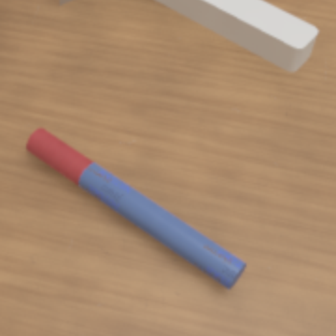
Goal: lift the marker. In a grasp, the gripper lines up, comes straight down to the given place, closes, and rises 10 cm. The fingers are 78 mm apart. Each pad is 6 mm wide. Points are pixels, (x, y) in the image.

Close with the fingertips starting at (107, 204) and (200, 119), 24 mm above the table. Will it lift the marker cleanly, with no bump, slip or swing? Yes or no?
No
